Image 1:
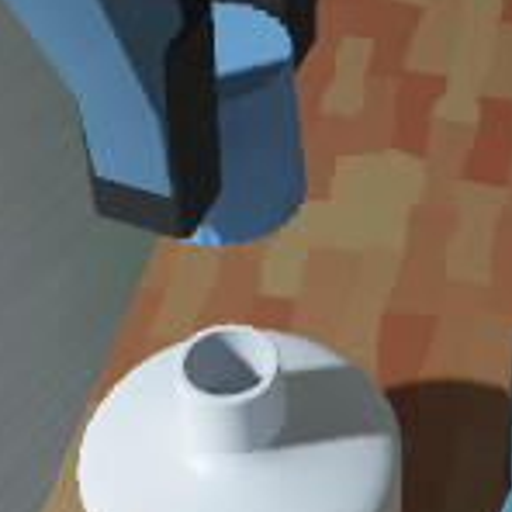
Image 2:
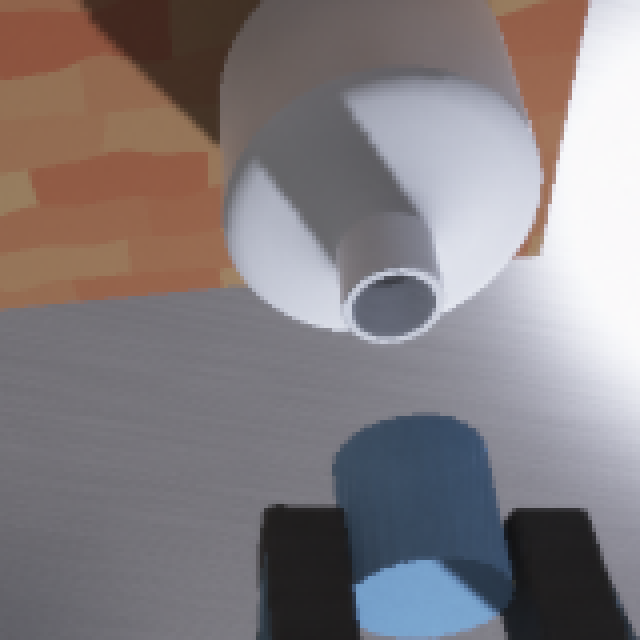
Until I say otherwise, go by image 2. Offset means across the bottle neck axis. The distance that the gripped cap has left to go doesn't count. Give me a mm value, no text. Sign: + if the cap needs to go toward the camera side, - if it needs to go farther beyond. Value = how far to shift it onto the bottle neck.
-3.5

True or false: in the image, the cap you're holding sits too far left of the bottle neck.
True

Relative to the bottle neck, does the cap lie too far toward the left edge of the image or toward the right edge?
It lies too far toward the left edge.

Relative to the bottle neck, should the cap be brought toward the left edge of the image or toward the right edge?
It should be brought toward the right edge.
